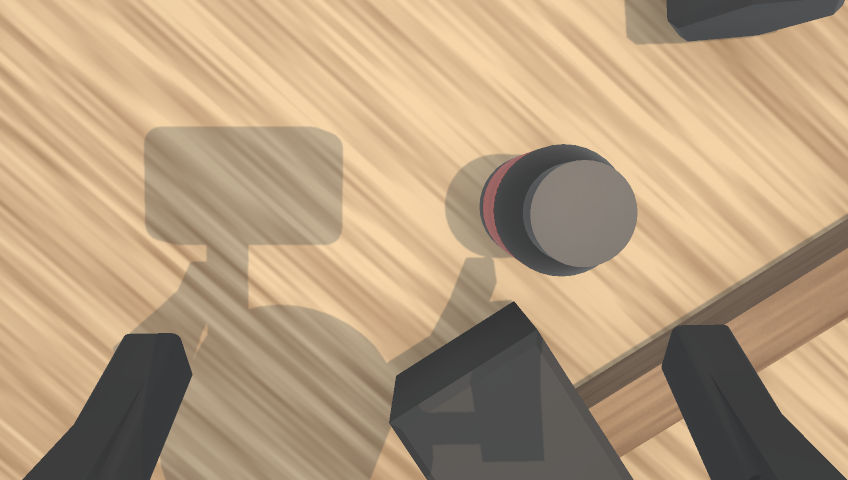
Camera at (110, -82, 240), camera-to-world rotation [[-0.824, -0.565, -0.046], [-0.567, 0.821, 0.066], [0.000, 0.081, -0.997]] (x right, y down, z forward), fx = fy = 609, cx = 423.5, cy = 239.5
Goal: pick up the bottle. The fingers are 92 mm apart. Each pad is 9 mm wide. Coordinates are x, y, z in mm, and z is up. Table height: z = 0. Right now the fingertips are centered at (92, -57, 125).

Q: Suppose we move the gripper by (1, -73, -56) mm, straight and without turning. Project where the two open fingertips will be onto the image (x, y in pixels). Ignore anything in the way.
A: (407, 85) and (739, 80)

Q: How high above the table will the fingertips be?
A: 69 mm

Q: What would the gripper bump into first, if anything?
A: Nothing

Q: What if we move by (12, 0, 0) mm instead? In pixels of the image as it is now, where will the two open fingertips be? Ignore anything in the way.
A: (133, 319) and (614, 312)

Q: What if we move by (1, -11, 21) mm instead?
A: (166, 330) and (753, 321)

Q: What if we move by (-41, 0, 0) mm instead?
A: (362, 470) and (833, 463)

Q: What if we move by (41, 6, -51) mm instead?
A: (120, 237) and (457, 231)
